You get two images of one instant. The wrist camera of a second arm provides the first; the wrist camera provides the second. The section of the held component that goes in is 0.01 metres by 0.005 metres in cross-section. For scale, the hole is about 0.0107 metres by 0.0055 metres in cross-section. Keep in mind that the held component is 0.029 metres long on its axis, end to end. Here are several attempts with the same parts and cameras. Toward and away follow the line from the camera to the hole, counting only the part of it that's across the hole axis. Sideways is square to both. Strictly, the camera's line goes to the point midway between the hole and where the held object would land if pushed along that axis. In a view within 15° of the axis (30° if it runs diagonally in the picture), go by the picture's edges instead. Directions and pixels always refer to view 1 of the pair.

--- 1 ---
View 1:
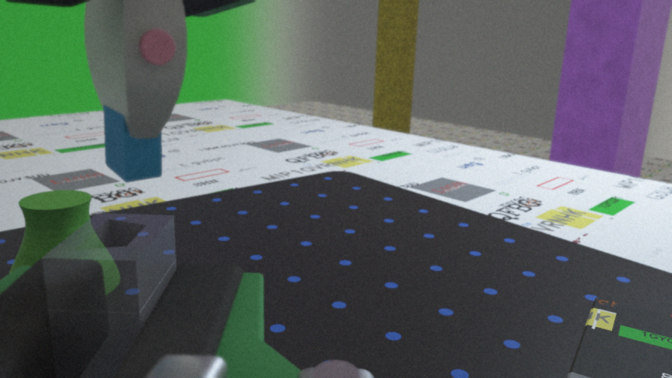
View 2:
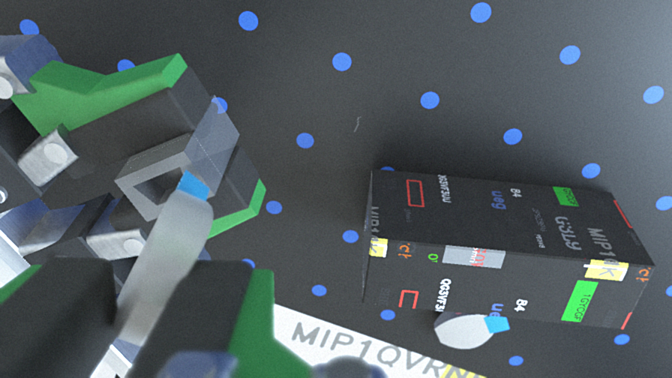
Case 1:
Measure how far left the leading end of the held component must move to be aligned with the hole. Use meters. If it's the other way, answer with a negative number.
0.0029
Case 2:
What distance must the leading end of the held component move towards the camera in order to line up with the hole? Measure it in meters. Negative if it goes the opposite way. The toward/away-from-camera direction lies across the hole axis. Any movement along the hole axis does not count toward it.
0.0065
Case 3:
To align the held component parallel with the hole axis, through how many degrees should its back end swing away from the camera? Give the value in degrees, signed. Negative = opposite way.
-1
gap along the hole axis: 0.0060 m

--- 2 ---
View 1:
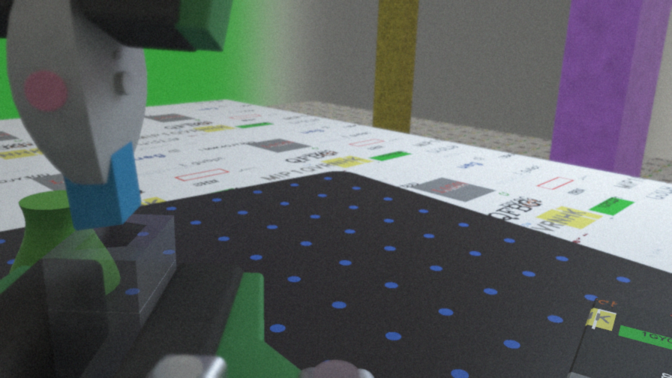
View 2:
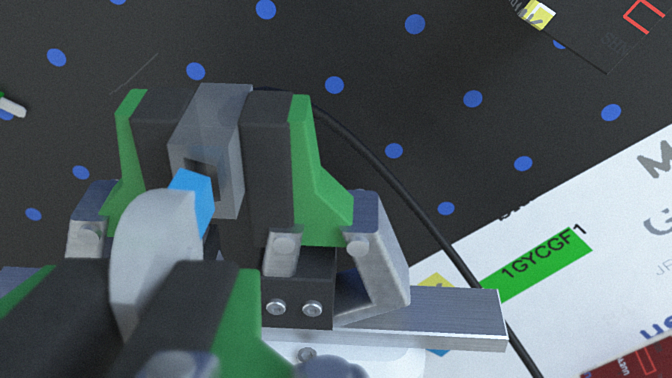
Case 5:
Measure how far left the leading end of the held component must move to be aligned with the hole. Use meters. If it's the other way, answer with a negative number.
-0.0001
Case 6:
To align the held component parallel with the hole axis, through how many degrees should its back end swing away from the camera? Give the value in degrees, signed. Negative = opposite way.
0
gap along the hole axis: 0.0025 m

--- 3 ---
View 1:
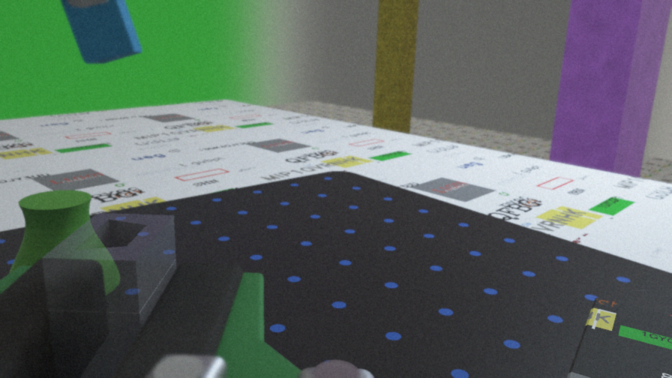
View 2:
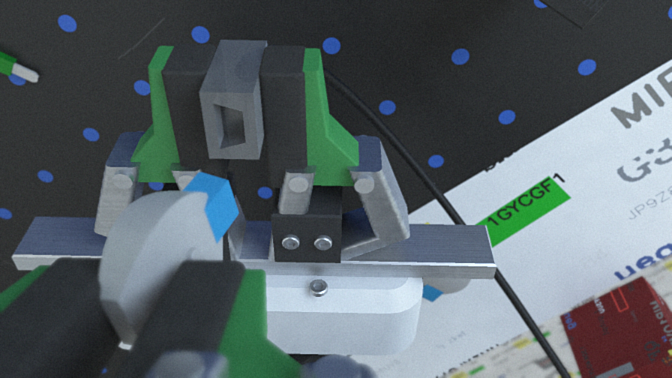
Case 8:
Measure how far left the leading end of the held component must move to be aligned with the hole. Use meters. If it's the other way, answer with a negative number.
0.0017
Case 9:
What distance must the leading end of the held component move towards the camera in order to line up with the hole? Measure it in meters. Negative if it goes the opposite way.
-0.0008
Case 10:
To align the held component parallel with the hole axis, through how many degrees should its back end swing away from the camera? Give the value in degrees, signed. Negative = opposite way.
-7
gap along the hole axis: 0.0214 m

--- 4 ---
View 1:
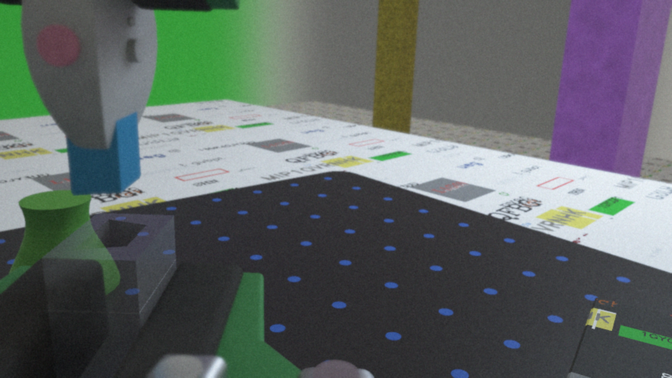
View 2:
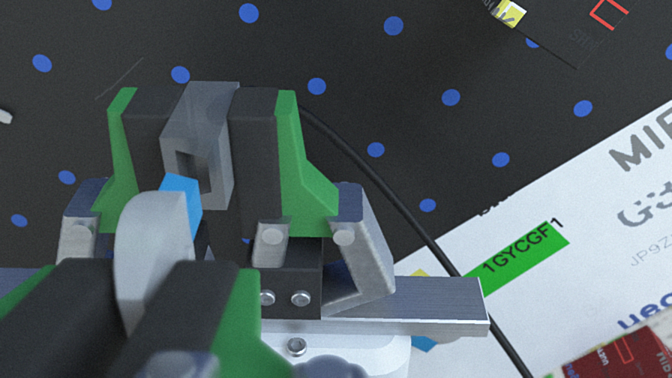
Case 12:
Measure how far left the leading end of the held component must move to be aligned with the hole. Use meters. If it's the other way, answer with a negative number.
0.0000
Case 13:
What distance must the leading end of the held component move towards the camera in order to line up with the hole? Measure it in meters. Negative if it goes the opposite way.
0.0000
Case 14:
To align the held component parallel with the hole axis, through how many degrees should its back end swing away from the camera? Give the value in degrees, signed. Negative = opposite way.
0
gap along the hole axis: 0.0064 m

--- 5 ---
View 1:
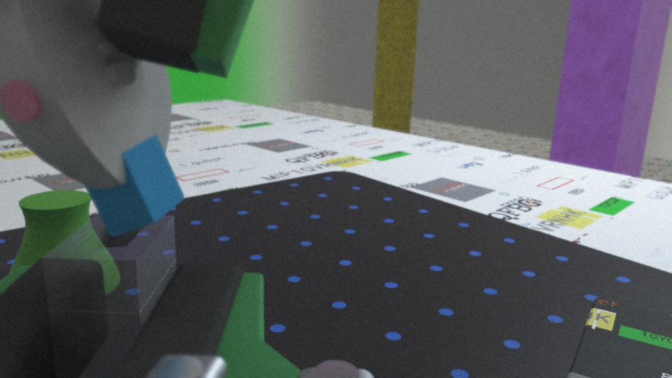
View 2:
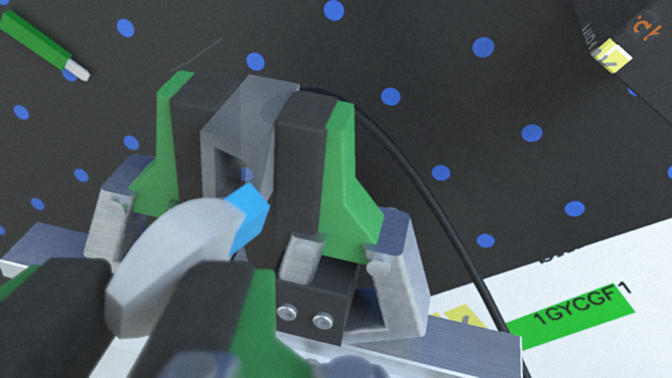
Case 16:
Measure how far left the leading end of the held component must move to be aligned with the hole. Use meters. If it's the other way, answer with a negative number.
0.0045
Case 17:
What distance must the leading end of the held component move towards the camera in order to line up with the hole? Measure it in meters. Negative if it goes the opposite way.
-0.0048
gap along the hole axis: 0.0038 m
